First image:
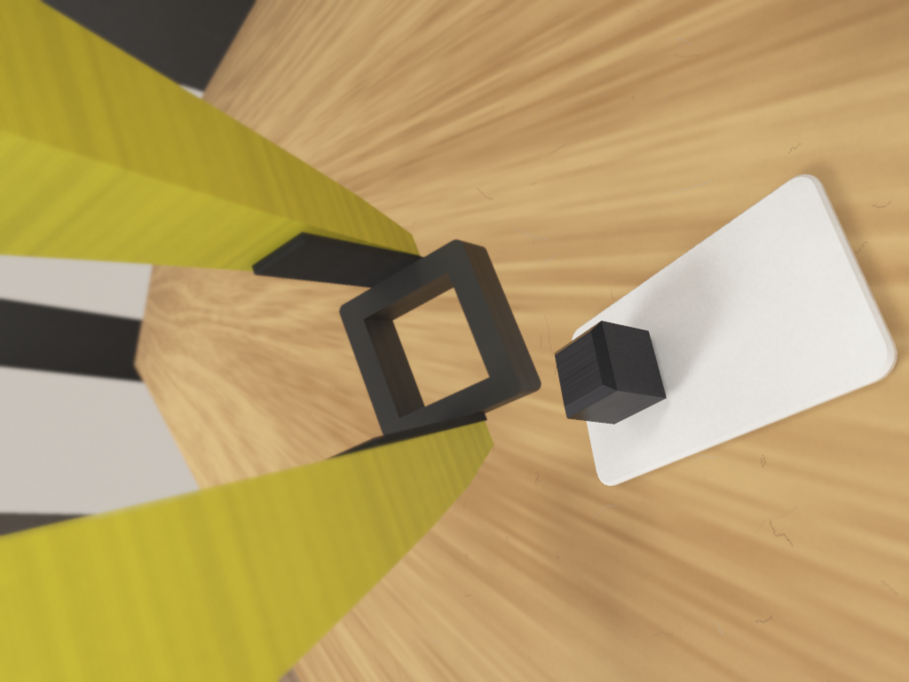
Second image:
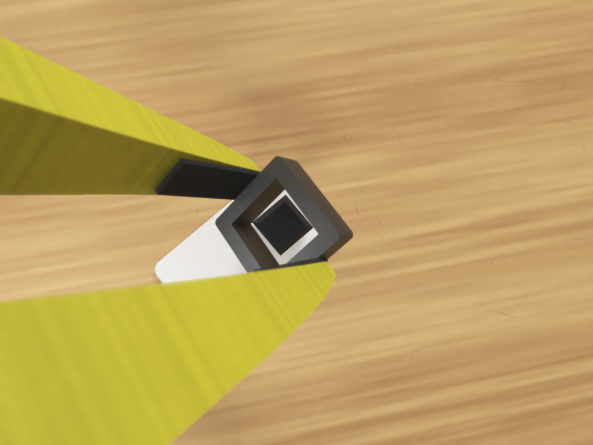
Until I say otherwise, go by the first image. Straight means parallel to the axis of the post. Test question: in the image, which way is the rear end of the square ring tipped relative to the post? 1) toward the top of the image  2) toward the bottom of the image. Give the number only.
2

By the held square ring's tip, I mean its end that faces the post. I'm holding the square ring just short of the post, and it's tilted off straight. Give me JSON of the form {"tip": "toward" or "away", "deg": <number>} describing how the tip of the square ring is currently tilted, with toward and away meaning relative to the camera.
{"tip": "away", "deg": 33}

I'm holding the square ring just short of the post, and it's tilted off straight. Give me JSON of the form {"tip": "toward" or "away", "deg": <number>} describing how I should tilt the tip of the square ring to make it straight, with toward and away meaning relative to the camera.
{"tip": "toward", "deg": 33}

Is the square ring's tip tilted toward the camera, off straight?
No.
